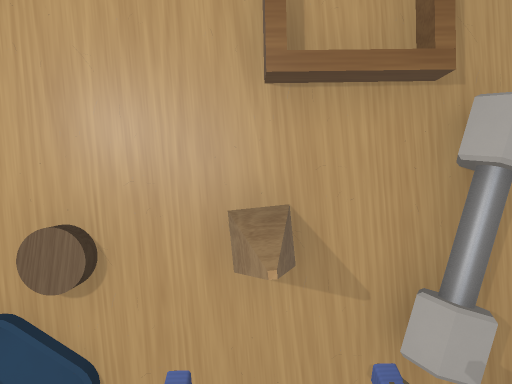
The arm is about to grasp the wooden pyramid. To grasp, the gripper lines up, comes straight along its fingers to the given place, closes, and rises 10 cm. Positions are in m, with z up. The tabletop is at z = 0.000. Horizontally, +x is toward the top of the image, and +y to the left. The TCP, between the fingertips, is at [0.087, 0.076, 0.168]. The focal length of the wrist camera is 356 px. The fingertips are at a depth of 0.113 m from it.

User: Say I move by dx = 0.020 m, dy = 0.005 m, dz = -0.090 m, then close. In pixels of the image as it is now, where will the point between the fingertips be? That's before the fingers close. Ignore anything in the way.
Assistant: [257, 256]

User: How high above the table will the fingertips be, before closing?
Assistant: 0.078 m

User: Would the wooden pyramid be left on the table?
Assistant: No.

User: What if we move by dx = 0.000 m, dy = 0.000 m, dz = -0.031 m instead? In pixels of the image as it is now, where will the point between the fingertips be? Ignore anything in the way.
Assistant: [274, 334]

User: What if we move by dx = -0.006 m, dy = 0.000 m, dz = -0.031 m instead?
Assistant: [274, 349]
